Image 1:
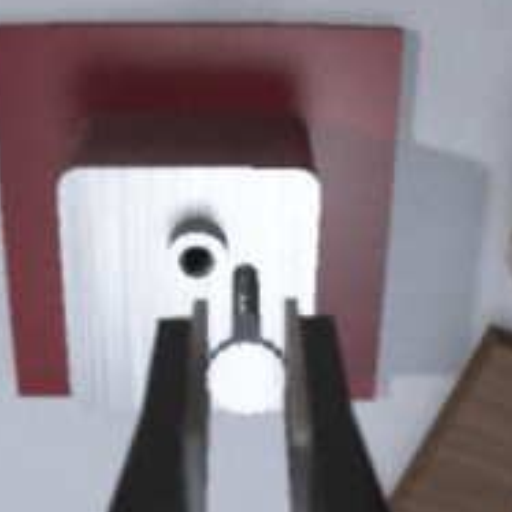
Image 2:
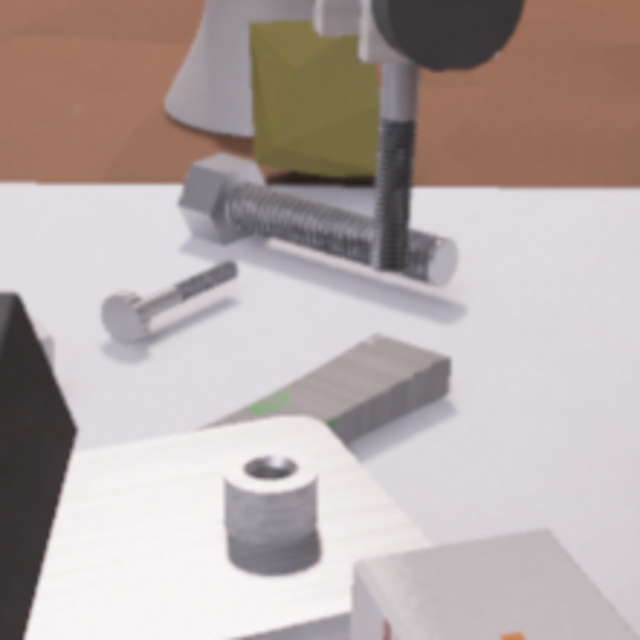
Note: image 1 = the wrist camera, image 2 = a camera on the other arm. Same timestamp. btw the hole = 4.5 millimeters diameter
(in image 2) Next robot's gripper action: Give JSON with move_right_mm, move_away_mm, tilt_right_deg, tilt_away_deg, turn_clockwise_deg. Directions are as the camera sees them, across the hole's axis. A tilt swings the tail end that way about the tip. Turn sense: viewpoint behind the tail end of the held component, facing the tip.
{"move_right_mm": -12.1, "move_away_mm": 3.4, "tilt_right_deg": -2, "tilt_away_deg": -1, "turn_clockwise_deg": 0}
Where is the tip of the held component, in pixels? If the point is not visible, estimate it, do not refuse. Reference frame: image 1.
(245, 274)
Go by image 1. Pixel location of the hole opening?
(196, 261)
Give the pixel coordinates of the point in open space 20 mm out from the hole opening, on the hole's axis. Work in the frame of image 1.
(192, 318)
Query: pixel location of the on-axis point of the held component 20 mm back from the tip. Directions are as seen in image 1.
(246, 338)
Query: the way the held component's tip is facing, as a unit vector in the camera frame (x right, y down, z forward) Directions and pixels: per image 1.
[0.00, -0.51, 0.86]
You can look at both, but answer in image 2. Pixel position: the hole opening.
(270, 468)
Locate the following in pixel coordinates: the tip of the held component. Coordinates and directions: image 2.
(388, 268)
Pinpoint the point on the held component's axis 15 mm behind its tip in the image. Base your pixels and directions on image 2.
(398, 129)
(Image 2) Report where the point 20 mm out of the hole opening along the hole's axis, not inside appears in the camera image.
(272, 298)
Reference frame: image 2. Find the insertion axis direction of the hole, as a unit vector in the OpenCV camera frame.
[-0.05, 0.95, 0.31]
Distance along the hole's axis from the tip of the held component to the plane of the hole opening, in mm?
25 mm
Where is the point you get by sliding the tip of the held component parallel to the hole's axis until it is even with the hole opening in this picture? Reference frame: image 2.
(382, 483)
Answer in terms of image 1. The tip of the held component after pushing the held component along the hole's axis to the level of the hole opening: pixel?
(244, 207)
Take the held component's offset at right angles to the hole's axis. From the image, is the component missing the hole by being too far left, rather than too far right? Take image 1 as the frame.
No
